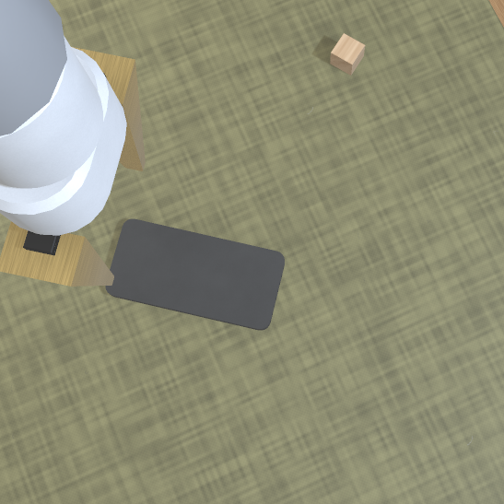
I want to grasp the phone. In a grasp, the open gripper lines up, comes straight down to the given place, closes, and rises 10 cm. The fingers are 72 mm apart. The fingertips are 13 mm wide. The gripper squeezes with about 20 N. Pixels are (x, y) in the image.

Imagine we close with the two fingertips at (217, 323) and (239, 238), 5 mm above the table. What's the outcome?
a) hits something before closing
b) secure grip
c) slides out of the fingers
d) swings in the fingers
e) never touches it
b
